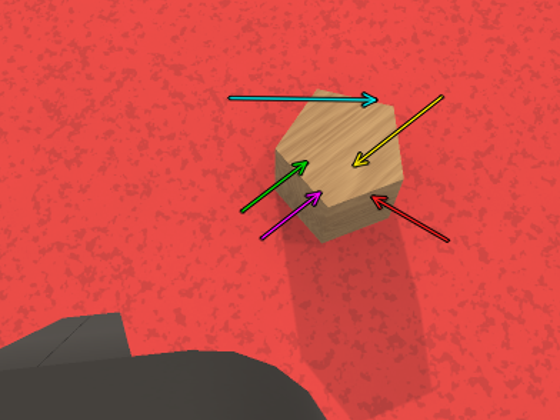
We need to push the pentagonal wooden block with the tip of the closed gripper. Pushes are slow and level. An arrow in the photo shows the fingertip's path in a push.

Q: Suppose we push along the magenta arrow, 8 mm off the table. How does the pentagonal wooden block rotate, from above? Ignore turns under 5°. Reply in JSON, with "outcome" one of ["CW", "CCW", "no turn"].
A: {"outcome": "no turn"}
